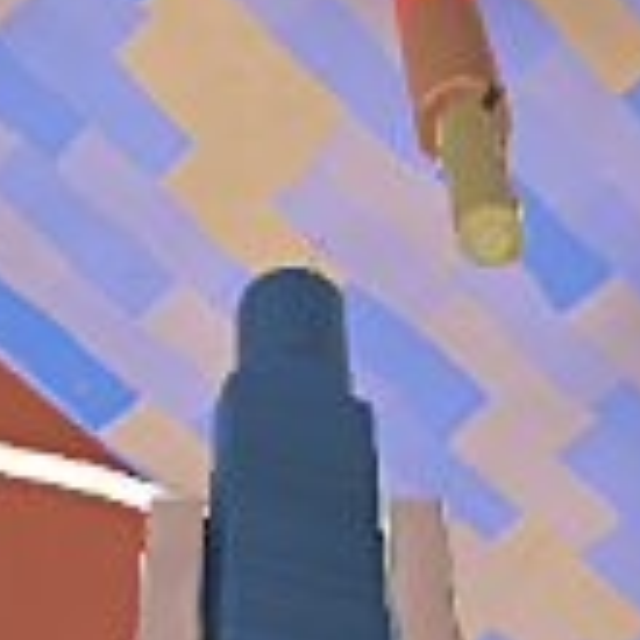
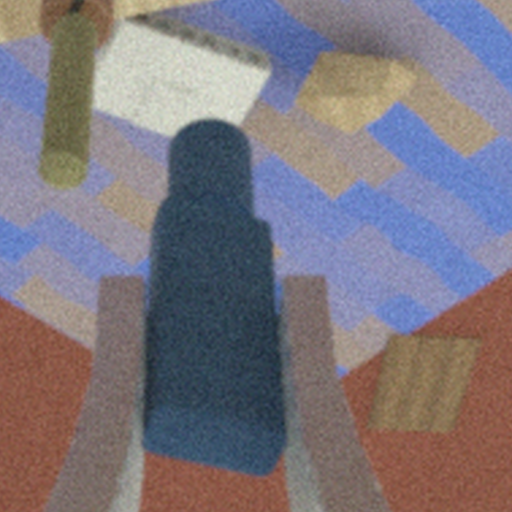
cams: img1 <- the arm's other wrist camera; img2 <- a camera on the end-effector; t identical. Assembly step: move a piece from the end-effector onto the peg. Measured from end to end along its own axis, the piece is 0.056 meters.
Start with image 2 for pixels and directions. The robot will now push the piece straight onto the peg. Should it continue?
No. Tilt the piece's rear end 8° to the far side, pivoting on its leading end. Move the piece 20.6 mm left and 8.1 mm to the far side. Then push it straight on.
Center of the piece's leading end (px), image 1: [291, 313]
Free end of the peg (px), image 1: [493, 243]
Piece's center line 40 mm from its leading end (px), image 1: [295, 558]
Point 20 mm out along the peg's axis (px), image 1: [513, 325]
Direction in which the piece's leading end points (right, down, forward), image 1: [0.00, -0.59, 0.80]
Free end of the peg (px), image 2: [62, 179]
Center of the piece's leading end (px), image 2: [209, 152]
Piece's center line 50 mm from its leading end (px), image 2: [213, 401]
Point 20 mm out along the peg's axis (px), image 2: [53, 279]
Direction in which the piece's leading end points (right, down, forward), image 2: [0.00, -0.59, 0.80]
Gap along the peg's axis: 2.4 mm
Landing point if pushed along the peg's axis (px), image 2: [209, 140]
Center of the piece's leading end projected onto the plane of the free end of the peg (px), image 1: [291, 303]

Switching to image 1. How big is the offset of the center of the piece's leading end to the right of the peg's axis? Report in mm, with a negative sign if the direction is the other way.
-21.8
